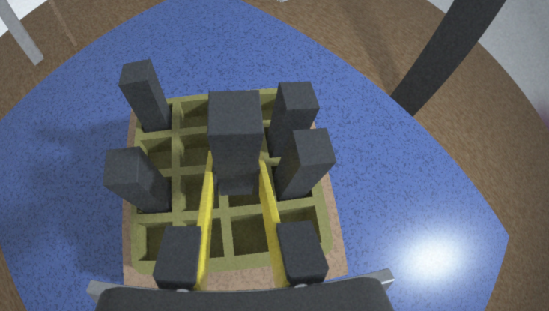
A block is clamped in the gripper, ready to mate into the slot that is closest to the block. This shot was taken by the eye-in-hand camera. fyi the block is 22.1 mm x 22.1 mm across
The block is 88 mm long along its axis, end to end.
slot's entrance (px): [246, 186]
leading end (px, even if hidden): [235, 180]
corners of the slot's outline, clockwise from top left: [225, 170], [262, 167], [267, 202], [228, 207]
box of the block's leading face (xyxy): [221, 167, 250, 194]
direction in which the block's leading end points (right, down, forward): [0.00, 0.42, 0.91]
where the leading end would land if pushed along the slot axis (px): [235, 184]
